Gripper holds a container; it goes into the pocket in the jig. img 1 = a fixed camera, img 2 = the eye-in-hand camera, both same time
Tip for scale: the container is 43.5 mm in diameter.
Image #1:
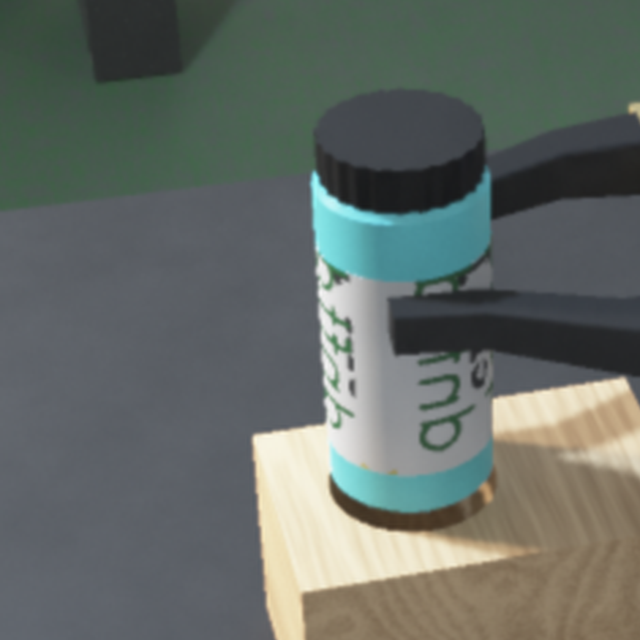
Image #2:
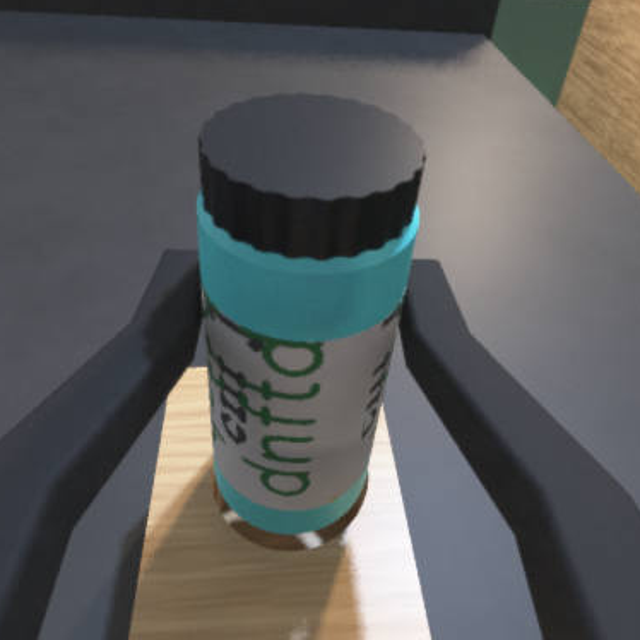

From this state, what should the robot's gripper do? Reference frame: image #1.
It's lined up and straight, so slide it straight in.
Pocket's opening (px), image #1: (412, 479)
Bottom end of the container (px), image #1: (411, 466)
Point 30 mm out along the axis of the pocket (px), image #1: (409, 388)
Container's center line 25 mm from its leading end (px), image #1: (409, 390)
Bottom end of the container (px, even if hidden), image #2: (291, 459)
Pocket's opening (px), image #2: (290, 468)
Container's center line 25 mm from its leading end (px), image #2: (295, 404)
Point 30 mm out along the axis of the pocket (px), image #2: (294, 403)
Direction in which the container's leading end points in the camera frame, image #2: [-0.07, 0.82, 0.57]
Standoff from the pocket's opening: 4 mm
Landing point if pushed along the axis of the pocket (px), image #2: (290, 468)
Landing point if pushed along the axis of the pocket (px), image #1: (412, 479)
